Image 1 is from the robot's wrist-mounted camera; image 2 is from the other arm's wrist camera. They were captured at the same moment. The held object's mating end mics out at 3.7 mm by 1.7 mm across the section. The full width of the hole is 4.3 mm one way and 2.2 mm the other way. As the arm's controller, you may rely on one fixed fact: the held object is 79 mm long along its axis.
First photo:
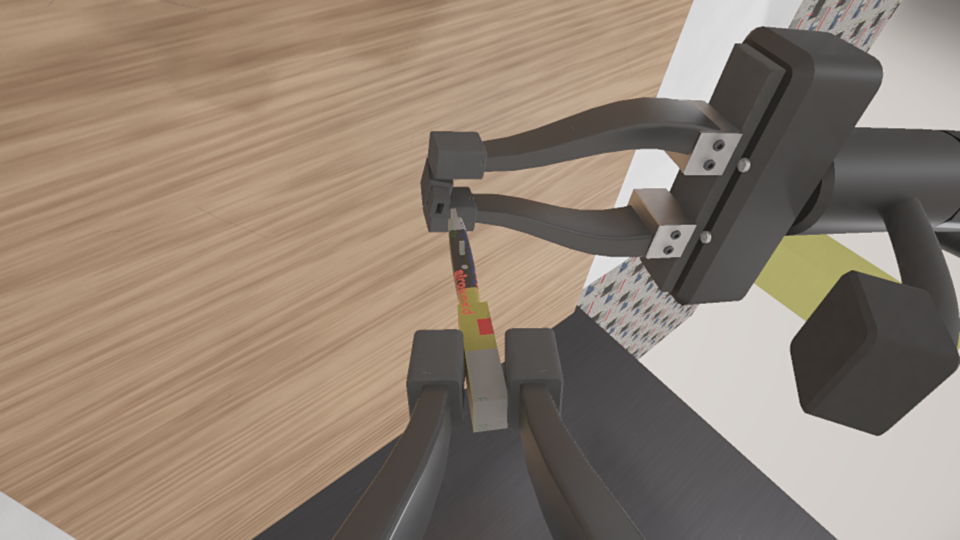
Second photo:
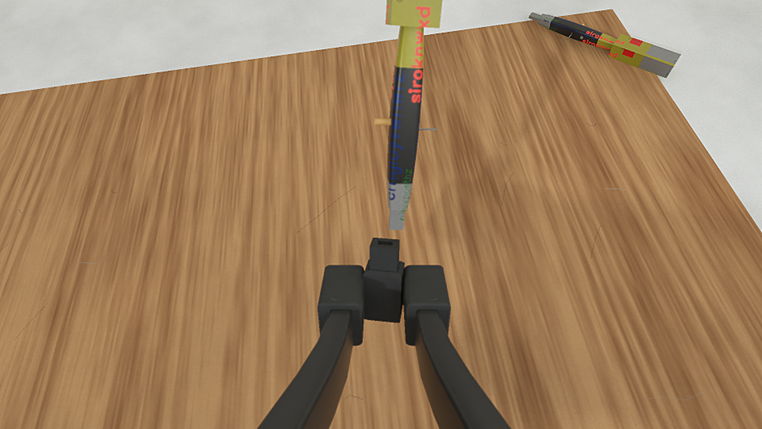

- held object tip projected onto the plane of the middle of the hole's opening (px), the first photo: [451, 202]
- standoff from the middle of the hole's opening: 6.2 mm

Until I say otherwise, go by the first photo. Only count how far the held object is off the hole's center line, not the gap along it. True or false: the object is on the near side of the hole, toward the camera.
True

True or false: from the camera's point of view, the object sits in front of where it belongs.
True

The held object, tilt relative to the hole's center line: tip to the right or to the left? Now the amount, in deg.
left, 0.7°
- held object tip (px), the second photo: [395, 228]
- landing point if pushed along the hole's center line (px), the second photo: [395, 249]
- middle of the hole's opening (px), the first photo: [439, 208]

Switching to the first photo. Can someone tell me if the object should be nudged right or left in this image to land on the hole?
It should be nudged left.

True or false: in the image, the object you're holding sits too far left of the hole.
False
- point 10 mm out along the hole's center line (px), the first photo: [442, 226]
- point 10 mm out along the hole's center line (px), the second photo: [385, 209]
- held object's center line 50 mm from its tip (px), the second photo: [412, 19]
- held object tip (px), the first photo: [453, 213]
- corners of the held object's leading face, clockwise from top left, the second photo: [388, 227], [402, 227], [403, 229], [389, 230]
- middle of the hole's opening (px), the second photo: [384, 242]

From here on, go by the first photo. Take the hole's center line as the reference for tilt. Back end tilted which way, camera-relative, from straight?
Toward the camera.

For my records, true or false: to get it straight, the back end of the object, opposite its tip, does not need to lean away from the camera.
False

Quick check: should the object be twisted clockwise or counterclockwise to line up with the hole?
clockwise

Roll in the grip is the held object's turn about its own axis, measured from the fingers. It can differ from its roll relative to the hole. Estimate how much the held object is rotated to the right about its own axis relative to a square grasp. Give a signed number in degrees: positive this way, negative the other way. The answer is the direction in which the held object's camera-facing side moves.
0.4
